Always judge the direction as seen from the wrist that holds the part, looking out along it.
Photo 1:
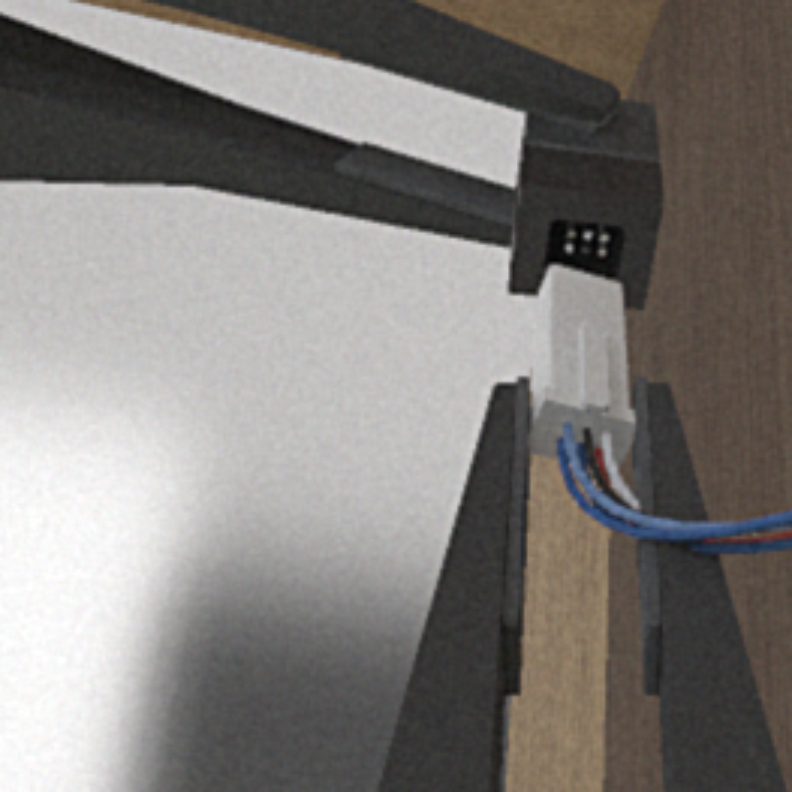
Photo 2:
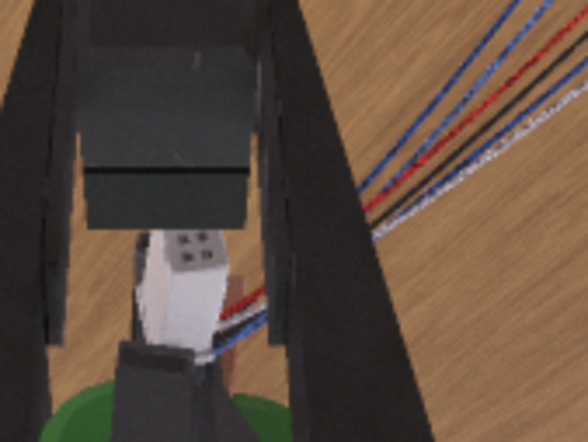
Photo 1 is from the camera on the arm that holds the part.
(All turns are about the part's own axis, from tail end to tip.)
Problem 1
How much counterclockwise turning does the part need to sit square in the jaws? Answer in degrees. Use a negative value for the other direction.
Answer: +19.8

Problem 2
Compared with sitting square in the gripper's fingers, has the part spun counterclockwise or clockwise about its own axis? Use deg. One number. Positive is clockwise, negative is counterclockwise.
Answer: +19.8
